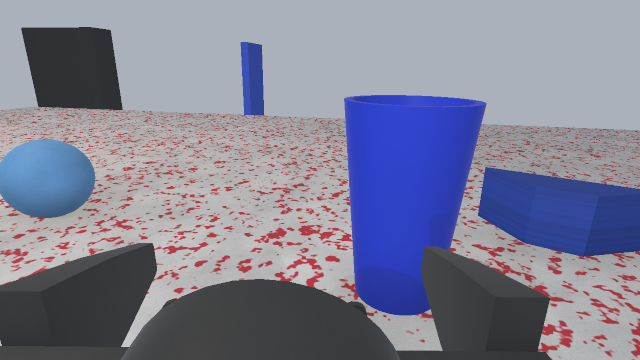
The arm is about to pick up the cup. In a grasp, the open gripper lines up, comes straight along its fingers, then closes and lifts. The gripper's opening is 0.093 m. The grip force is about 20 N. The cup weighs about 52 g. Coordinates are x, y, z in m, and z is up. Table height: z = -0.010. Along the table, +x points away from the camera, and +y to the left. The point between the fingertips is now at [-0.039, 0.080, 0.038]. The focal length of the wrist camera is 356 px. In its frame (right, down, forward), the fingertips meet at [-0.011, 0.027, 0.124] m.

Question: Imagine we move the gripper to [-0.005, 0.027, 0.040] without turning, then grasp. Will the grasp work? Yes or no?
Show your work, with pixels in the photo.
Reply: Open fingertips: [310, 216] and [521, 218]
Their height above the table: 0.050 m
Way in: clear.
The fingers overlap it by 0.007 m from their tips.
They meet a corner or a slope.
That's too steep for friction to hold.
Answer: No
